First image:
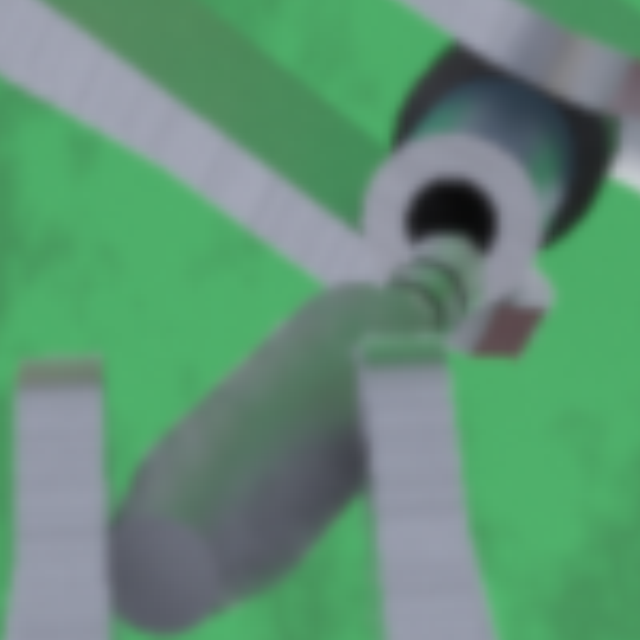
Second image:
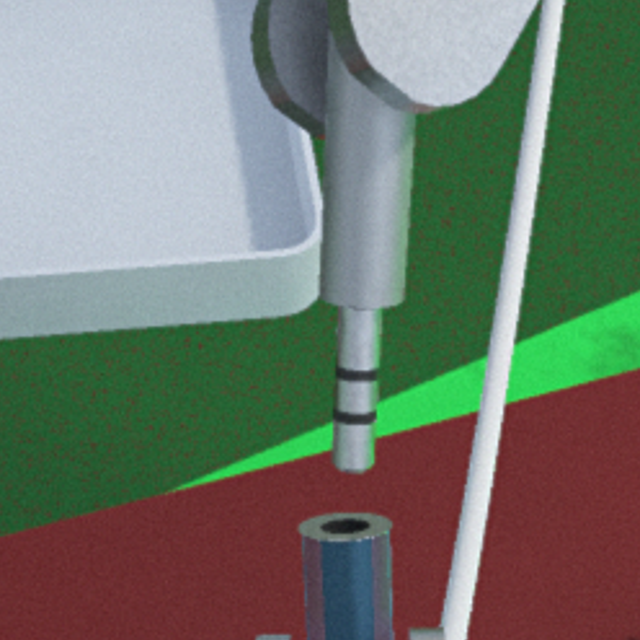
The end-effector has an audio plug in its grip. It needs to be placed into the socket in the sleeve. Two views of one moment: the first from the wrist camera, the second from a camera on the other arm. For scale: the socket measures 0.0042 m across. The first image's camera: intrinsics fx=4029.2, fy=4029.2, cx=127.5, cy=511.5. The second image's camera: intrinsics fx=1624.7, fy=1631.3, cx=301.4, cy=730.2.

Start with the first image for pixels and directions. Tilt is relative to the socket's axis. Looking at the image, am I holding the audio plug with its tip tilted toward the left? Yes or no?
No
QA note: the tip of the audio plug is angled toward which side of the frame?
Right
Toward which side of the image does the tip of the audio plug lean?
Right
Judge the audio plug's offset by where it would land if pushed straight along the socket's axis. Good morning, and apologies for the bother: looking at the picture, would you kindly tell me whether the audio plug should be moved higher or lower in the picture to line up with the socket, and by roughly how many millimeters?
Higher, by 1.2 mm
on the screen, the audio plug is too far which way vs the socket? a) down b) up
a
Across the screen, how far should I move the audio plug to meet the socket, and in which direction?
0.6 mm to the left
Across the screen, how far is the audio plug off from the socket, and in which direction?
0.6 mm to the right
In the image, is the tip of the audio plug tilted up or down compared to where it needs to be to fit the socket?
up
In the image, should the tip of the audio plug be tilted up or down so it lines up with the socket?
down
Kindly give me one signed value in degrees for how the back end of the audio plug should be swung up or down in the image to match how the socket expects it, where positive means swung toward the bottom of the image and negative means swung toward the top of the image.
-2°
